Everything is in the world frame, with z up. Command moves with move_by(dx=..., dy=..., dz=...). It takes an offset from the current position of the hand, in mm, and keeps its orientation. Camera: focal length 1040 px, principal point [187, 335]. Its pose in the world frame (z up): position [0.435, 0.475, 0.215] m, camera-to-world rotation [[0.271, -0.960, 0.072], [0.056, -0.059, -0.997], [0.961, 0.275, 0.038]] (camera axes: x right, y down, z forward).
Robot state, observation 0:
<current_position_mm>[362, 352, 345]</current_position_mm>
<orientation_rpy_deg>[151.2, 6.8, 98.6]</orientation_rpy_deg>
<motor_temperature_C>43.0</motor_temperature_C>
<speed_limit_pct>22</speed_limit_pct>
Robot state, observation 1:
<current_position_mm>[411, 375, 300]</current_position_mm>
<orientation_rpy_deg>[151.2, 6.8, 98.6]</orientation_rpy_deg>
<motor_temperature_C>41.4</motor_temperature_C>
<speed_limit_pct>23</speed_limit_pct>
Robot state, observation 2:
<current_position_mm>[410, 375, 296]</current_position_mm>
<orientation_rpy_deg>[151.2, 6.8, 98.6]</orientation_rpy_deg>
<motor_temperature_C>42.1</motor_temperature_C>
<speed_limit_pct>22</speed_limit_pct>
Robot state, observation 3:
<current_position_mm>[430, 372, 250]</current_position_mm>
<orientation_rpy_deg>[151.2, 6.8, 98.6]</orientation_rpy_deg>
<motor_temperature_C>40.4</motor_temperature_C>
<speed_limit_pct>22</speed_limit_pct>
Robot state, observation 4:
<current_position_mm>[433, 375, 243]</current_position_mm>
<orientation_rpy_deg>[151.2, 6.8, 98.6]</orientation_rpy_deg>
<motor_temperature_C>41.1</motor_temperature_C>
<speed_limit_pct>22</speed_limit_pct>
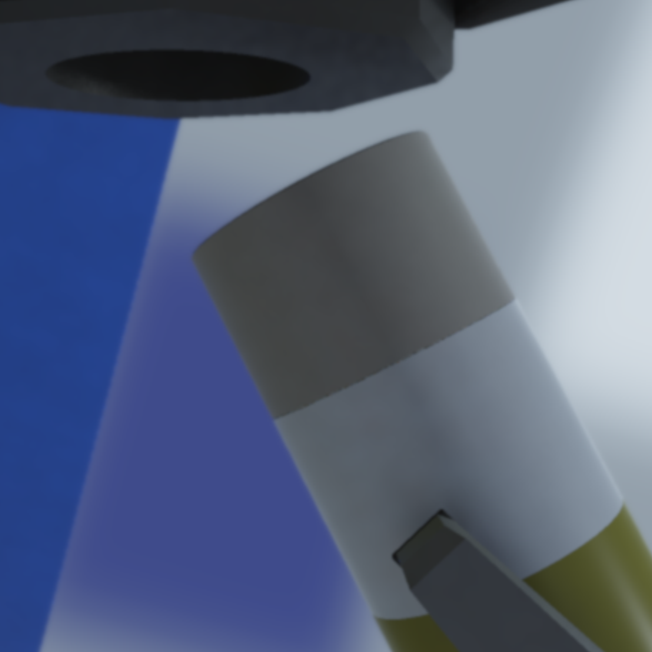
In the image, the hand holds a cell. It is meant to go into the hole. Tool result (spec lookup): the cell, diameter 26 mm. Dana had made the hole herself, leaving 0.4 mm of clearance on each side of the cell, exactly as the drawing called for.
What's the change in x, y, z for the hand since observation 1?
[22, 0, -57]
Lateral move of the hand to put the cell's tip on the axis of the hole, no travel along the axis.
move_by(dx=-3, dy=-4, dz=-12)
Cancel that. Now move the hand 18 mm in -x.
move_by(dx=-18, dy=0, dz=0)
